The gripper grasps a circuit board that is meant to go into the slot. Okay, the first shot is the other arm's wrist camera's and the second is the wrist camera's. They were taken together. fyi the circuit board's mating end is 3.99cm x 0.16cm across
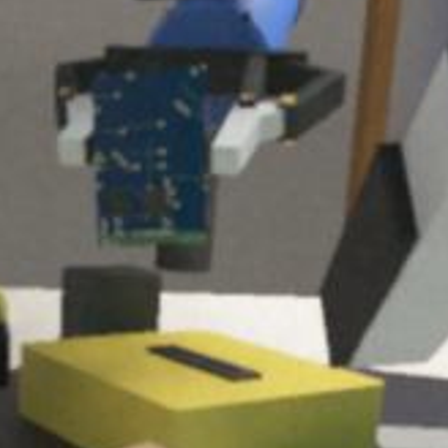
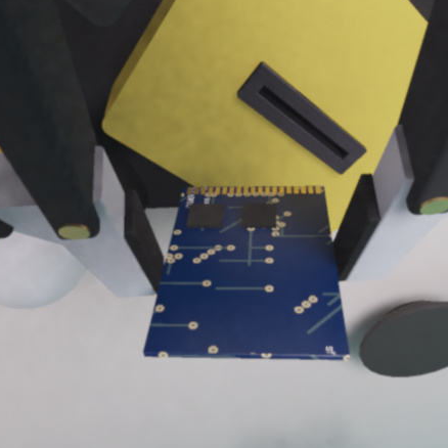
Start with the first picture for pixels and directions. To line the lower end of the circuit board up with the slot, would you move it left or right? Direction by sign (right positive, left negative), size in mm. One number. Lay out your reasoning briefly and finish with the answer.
Leading end at (152, 244), slot at (201, 358)
Gap along the axis ≈ 38.6 mm
Pushed straight in, it lands at (146, 350)
Its miss has a component of 55.9 px left
Scale that way ≈ 2.78 px/mm
Offset = 55.9 / 2.78 = 20.1 mm
Answer: 20.1
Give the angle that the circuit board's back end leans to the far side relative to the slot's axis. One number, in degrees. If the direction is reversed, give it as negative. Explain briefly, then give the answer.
If it were straight, the circuit board would be seen about 84° from end-on
It's seen about 89° from end-on
Its back end leans 89 - 84 = 5° to the far side, so its leading end points to the near side
Answer: 5
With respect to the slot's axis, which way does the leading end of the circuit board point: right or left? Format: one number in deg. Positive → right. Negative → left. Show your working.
Leading end at (152, 244)
50 mm back along its center line: (148, 99)
If it were straight, that would be at (160, 98)
The difference has a component of 12.7 px left
At about 2.91 px/mm, that's 12.7 / 2.91 = 4.4 mm
Its back end leans asin(4.4 / 50) = 5° that way, so its leading end points right
Answer: 5
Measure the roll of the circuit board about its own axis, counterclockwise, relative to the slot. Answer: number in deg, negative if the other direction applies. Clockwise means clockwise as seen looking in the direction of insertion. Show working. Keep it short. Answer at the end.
Across its leading end, its midline runs from (98, 246) to (207, 243)
Matched to the slot, that would run from (121, 245) to (185, 244)
So it's rolled about 41° counterclockwise
Answer: 41
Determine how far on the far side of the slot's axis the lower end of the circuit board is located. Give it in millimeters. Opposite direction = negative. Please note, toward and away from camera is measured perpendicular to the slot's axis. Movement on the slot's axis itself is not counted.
7.8
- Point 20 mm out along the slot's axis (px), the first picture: (205, 303)
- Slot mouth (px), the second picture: (306, 125)
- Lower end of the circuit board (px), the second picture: (253, 188)
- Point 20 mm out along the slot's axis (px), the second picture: (315, 157)
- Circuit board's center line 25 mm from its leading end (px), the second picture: (250, 244)
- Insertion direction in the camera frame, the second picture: [-0.05, -0.75, 0.66]
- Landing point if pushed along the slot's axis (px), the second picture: (244, 120)
